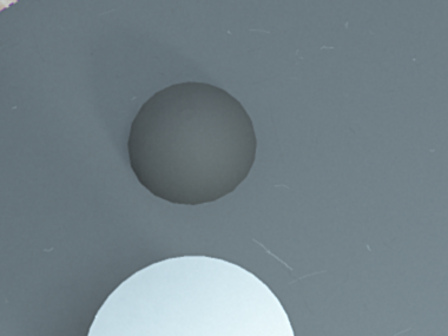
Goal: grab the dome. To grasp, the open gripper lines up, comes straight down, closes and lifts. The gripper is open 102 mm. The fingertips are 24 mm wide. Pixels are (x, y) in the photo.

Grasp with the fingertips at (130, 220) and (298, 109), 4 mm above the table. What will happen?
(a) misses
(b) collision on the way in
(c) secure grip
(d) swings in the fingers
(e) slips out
c
